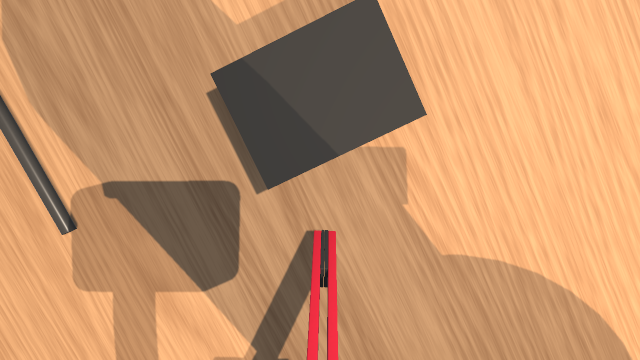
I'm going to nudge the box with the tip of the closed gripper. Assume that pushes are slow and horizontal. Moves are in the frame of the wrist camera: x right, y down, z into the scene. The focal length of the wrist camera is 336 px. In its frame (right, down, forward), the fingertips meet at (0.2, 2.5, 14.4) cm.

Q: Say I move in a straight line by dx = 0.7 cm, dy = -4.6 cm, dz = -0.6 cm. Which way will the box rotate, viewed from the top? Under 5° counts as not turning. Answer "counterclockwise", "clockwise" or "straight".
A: counterclockwise
